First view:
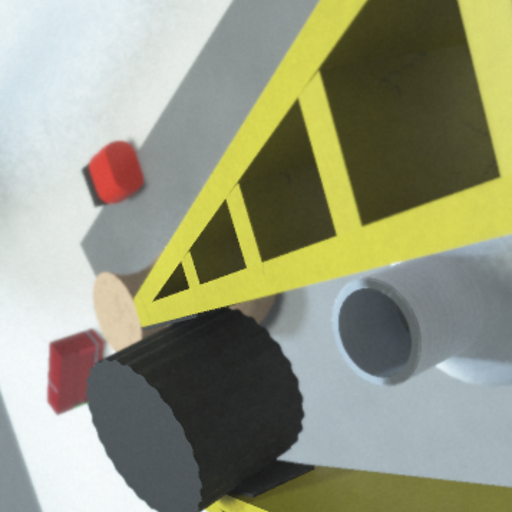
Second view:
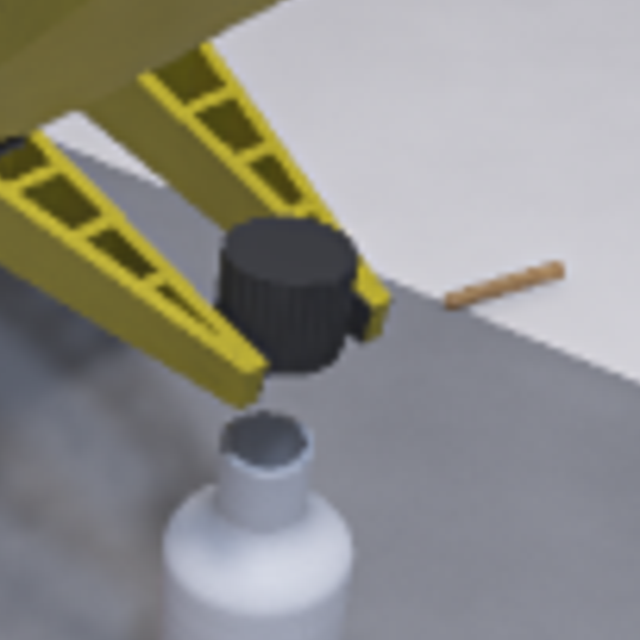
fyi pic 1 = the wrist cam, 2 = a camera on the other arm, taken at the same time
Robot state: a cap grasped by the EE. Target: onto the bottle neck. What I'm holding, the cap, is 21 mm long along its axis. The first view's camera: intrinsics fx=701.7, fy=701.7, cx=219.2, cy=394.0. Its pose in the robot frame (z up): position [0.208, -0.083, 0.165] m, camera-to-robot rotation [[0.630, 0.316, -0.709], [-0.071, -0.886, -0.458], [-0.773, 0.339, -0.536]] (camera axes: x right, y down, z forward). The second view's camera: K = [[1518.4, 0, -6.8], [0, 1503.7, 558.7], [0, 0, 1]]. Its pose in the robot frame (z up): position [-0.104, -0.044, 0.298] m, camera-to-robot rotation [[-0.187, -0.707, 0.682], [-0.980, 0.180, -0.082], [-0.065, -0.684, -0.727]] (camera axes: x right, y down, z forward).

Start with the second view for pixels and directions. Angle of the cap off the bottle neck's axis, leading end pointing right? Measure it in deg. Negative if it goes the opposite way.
-3

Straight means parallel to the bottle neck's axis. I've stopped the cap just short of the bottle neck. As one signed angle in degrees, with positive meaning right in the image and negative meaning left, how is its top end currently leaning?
3°

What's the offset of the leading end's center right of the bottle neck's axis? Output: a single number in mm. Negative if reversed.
0

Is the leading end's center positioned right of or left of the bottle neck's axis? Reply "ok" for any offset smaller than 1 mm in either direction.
ok

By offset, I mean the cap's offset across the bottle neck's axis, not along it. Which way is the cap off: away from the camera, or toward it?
toward

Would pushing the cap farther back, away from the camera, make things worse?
No

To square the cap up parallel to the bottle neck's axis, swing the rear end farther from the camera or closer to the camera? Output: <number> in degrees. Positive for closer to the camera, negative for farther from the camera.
+5

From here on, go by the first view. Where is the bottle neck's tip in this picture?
[373, 333]

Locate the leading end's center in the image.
[241, 382]

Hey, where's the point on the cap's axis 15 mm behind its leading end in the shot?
[172, 423]

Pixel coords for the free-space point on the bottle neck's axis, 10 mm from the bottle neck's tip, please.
[335, 350]

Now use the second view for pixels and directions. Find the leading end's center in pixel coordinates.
[277, 339]

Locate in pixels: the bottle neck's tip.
[266, 441]

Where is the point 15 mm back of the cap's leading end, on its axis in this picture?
[286, 276]

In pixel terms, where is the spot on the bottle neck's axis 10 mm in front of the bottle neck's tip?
[269, 407]

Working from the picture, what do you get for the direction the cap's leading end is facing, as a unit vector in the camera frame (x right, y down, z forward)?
[0.00, 0.74, 0.67]

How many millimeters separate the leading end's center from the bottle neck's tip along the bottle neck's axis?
30 mm

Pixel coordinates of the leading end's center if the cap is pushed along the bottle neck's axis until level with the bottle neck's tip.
[267, 447]

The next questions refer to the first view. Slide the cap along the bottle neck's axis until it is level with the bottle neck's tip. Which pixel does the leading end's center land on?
[364, 328]

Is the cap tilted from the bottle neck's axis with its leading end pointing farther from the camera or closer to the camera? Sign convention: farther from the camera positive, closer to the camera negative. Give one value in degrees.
+1
